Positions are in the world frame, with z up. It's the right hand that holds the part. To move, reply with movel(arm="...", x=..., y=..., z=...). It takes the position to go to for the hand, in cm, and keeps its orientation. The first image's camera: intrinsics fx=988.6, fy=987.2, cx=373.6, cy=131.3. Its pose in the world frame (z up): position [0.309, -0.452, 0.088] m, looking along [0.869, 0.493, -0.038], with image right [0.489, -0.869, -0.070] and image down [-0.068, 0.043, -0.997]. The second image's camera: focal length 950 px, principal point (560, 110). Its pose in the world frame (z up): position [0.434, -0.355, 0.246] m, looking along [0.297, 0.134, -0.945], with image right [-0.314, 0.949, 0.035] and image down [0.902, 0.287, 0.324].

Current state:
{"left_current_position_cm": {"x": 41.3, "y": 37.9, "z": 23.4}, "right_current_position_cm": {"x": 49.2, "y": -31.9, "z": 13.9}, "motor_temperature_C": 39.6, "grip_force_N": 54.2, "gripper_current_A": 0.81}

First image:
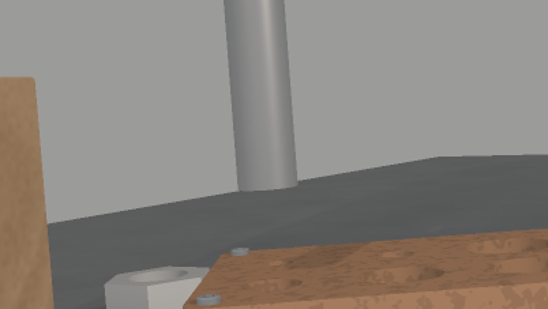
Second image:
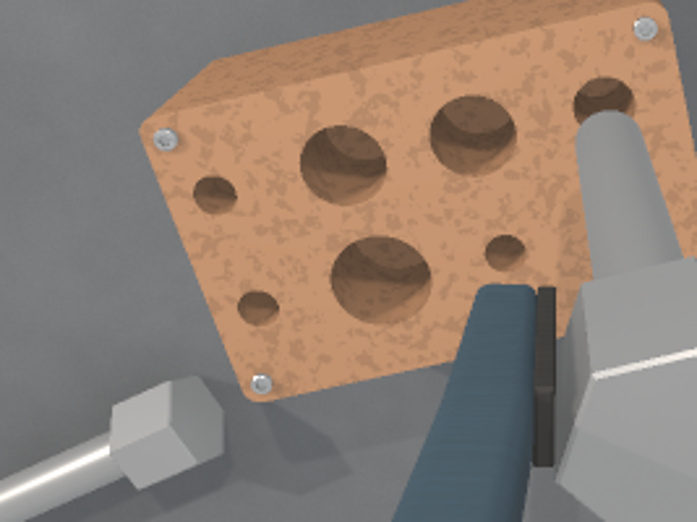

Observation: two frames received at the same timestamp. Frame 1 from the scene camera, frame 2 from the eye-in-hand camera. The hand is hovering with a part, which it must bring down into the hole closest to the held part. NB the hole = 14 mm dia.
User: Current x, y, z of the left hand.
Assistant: {"x": 41.3, "y": 37.9, "z": 23.4}

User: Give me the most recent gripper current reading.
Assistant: 0.81 A

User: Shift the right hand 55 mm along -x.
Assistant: movel(arm="right", x=43.7, y=-31.9, z=13.9)
